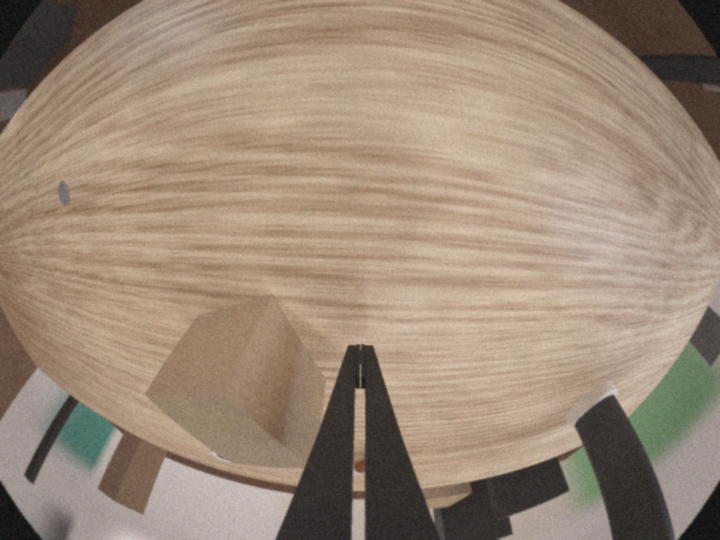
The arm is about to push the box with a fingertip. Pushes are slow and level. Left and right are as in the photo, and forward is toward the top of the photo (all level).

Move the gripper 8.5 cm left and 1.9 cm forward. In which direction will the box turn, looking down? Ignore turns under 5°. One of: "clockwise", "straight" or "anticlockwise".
anticlockwise

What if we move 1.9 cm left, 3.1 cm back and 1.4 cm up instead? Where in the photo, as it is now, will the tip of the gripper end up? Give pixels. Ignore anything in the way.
[330, 396]

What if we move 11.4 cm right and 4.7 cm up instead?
[556, 392]

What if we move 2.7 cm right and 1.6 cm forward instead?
[409, 330]
